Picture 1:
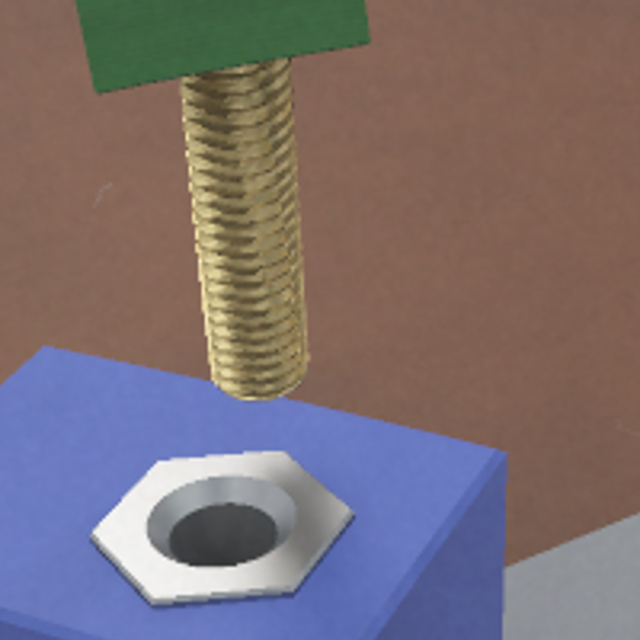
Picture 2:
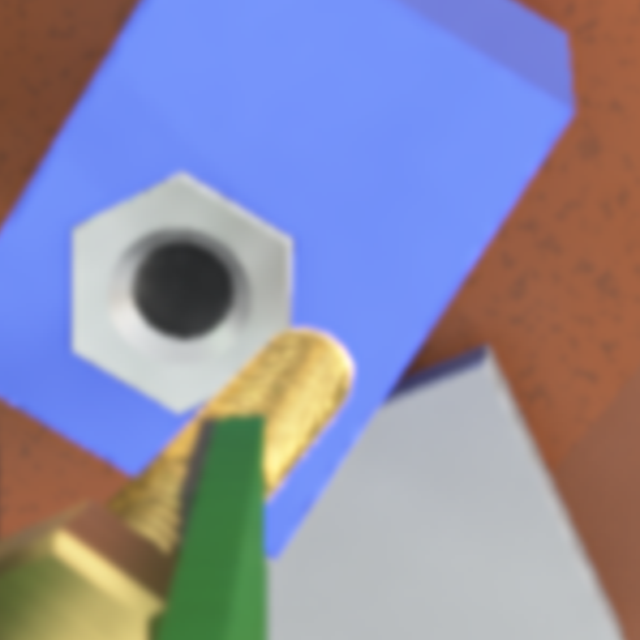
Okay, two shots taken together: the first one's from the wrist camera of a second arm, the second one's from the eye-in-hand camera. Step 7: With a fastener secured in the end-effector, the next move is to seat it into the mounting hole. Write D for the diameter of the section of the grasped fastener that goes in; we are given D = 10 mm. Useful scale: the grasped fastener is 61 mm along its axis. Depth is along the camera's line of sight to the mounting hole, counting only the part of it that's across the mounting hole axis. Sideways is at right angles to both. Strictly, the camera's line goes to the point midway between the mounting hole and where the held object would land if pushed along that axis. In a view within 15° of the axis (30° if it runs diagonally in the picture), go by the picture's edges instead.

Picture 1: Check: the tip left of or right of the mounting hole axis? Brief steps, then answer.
Tip at (260, 371), mounting hole at (220, 520)
Gap along the axis ≈ 7.8 mm
Pushed straight in, it lands at (265, 434)
Its miss has a component of 52.9 px right
Scale that way ≈ 9.94 px/mm
Offset = 52.9 / 9.94 = 5.3 mm
=> right
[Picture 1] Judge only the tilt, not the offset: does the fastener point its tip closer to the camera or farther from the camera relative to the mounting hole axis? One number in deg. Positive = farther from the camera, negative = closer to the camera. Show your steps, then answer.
Tip at (260, 371)
30 mm back along its center line: (239, 128)
If it were straight, that would be at (239, 100)
The difference has a component of 23.2 px closer to the camera
At about 4.31 px/mm, that's 23.2 / 4.31 = 5.4 mm
Its rear end leans asin(5.4 / 30) = 10° that way, so its tip points farther from the camera
=> 10
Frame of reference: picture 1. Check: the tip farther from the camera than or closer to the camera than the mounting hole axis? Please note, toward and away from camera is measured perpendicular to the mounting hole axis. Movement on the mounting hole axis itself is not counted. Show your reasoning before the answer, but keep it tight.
Picture 1: tip at (260, 371), mounting hole at (220, 520)
Picture 2: tip at (306, 373), mounting hole at (179, 296)
Let g be the gap along the axis, d the offset away from picture 1's camera, and s the offset to the right in picture 1
s ≈ 5.3 mm
In picture 1 it looks 14.5 mm out along the axis: 0.8 g + 0.6 d - 0.01 s = 14.5
In picture 2 it looks 14.7 mm across the axis (right is positive): 0.86 d + 0.5 s = 14.7
Solving: g = 7.7 mm, d = 14.0 mm
=> farther
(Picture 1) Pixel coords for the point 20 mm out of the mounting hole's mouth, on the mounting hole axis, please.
(201, 345)
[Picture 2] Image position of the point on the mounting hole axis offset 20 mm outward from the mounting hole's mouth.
(141, 362)
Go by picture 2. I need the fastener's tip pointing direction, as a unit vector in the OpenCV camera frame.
[0.21, -0.17, 0.96]
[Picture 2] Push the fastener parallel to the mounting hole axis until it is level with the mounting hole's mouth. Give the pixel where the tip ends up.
(315, 347)
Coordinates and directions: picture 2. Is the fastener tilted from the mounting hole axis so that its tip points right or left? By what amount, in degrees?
right, 10°
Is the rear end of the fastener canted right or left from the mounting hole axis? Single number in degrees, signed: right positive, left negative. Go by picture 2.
-10
